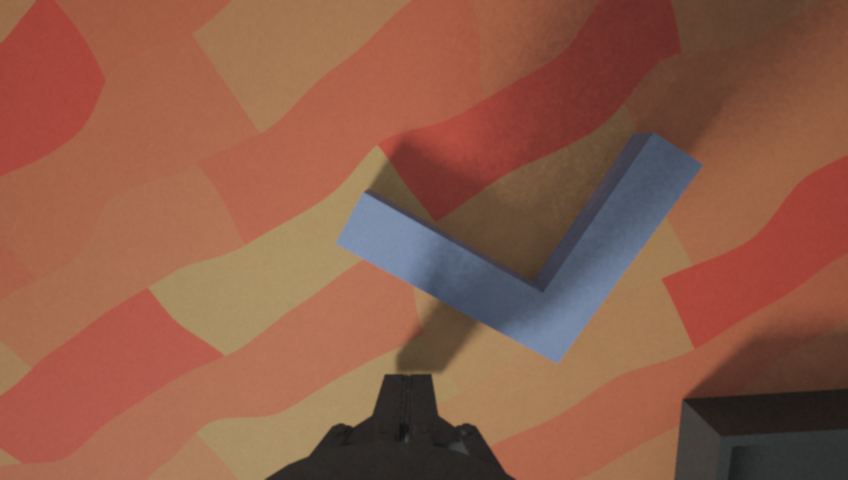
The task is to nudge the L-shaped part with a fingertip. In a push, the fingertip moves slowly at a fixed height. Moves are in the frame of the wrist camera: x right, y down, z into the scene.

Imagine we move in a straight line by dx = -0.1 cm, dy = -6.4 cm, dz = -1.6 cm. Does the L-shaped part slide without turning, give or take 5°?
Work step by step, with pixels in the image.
The push goes from [408, 383] to [404, 237].
In the image, it goes mostly up.
The center of mass is at [522, 257].
The push's line passes left of the center of mass.
Pushing up, left of the center of mass, turns it clockwise.
Answer: No
